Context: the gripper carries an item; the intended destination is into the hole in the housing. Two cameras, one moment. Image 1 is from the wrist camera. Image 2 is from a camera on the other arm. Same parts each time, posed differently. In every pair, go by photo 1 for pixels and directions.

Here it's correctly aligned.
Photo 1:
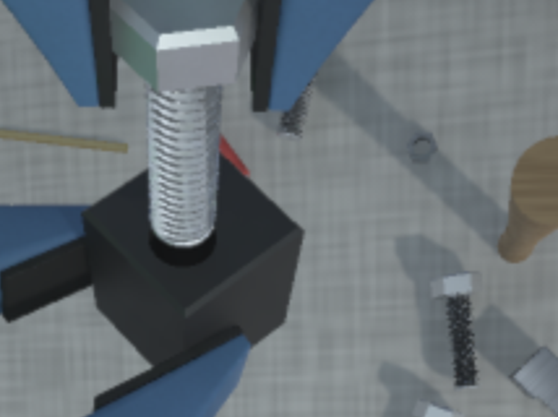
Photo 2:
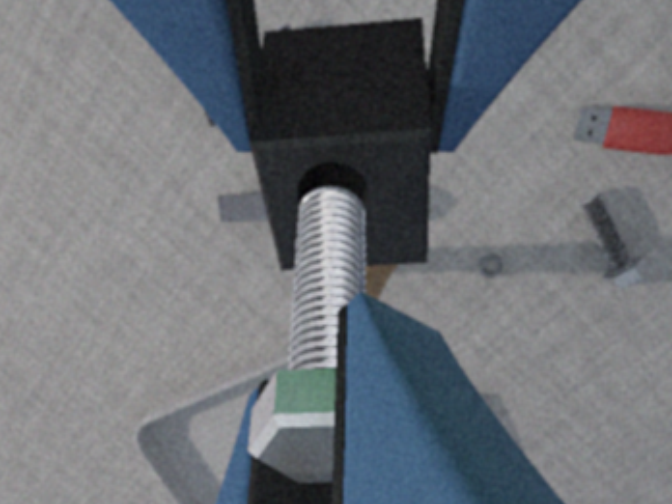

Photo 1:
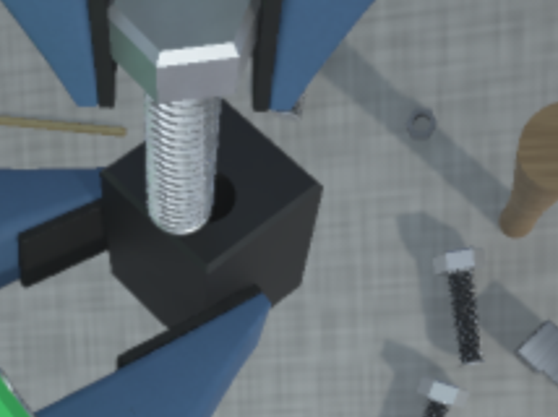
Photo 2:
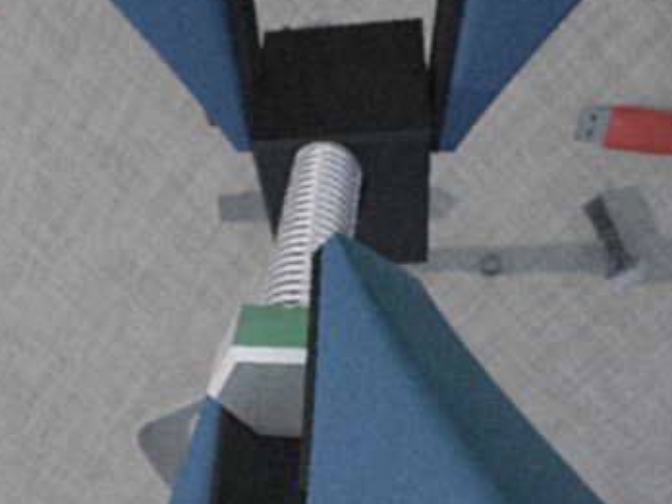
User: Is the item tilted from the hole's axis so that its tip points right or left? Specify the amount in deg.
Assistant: Left, 0.9°
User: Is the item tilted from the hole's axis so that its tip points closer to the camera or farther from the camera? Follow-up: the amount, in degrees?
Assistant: Farther, 5.6°
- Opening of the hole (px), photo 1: (202, 195)
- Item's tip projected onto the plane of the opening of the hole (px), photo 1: (179, 213)

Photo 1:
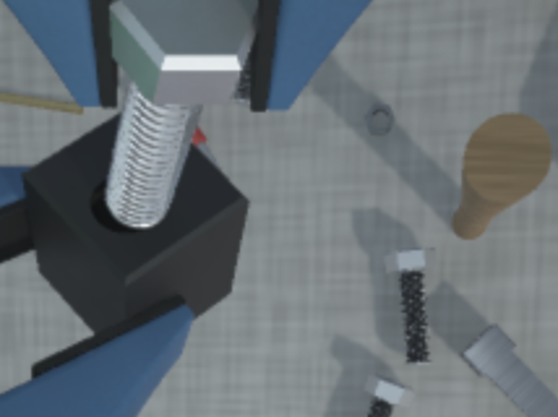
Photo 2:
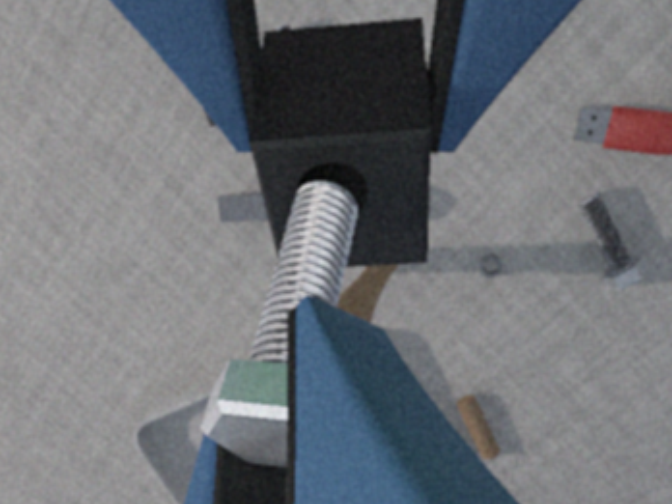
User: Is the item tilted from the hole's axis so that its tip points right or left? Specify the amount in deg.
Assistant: Left, 7.9°
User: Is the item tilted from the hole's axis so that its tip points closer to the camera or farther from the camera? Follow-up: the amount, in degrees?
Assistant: Farther, 5.6°
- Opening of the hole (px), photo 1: (125, 203)
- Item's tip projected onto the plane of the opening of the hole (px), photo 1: (136, 203)
